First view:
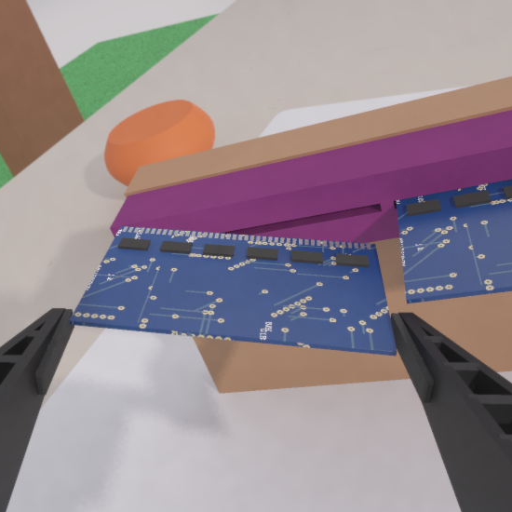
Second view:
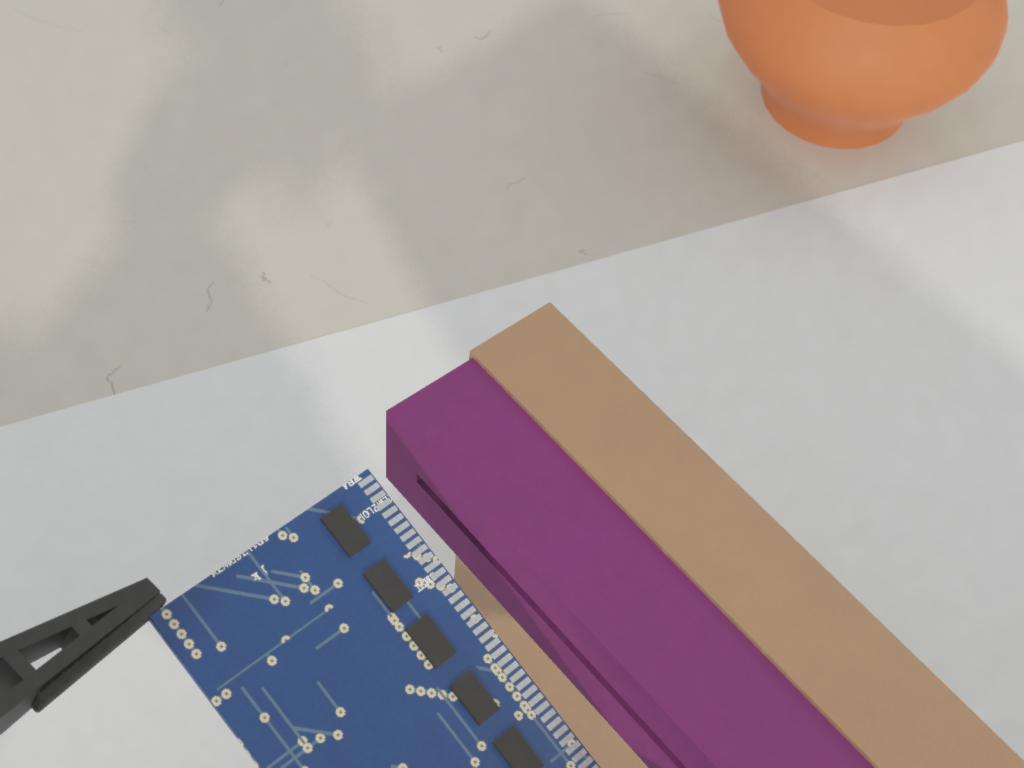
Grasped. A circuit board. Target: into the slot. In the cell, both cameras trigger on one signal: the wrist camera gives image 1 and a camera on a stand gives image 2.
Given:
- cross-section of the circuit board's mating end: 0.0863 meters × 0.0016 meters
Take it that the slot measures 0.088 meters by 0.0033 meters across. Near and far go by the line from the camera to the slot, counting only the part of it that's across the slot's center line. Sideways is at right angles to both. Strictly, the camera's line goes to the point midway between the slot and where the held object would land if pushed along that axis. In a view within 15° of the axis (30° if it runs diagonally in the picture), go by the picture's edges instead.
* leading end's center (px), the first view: [244, 236]
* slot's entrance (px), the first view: [255, 230]
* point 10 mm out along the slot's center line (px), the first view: [251, 246]
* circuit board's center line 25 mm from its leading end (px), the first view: [237, 276]
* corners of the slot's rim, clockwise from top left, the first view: [147, 246], [378, 203], [380, 211], [150, 252]
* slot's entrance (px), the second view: [544, 617]
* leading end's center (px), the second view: [496, 636]
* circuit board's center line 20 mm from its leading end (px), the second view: [424, 692]
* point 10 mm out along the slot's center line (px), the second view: [507, 643]
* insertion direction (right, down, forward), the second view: [0.77, -0.48, 0.42]
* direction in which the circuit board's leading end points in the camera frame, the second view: [0.70, -0.48, 0.52]
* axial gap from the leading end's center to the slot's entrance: 13.3 mm
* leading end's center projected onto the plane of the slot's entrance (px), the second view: [546, 601]
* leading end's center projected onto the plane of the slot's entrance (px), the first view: [249, 215]

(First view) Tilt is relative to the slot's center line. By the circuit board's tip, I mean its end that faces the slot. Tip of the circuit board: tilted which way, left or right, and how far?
2° to the left

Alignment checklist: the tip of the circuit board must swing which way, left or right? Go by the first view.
right

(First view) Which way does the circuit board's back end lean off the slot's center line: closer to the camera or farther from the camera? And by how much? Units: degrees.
7° closer

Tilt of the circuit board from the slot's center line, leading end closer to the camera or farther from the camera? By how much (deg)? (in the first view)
7° farther

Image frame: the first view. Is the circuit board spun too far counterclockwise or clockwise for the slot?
Clockwise

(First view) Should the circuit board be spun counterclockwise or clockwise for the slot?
Counterclockwise

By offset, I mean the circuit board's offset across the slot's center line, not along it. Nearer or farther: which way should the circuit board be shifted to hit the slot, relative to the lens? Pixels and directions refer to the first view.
Farther

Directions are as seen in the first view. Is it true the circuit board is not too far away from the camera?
Yes
